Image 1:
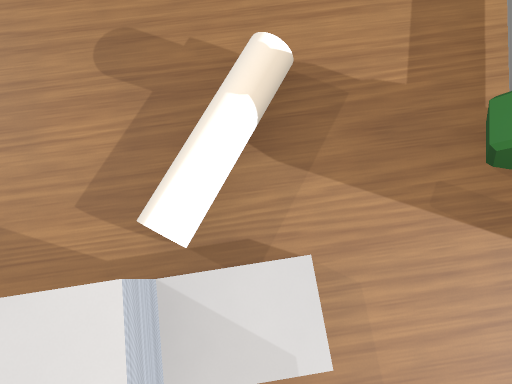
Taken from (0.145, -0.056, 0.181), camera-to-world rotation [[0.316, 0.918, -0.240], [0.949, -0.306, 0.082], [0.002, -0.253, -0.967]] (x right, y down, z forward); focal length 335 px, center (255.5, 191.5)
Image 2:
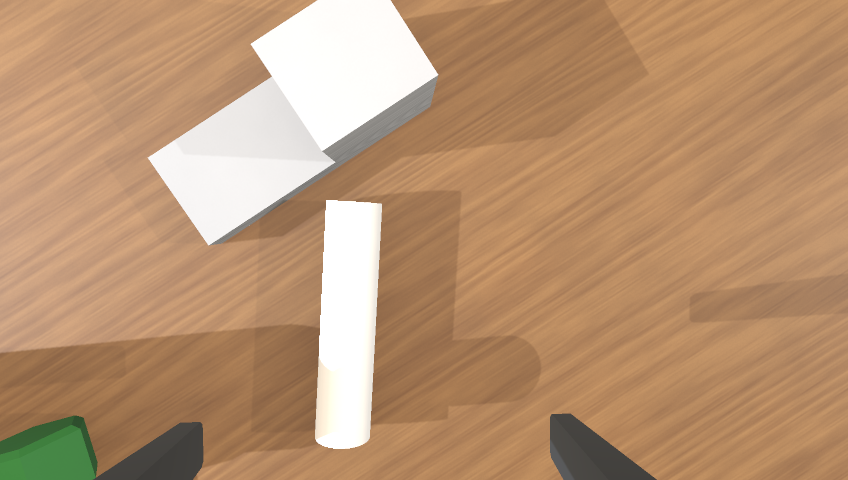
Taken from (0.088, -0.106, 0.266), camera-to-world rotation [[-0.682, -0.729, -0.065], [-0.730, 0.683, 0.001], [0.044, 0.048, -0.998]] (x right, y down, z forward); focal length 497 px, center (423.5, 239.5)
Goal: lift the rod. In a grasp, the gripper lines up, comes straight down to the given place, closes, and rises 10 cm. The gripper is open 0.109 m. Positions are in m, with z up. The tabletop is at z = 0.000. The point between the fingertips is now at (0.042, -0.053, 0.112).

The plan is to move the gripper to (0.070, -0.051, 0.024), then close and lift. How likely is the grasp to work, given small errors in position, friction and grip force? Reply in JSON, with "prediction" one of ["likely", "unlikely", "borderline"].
{"prediction": "unlikely"}
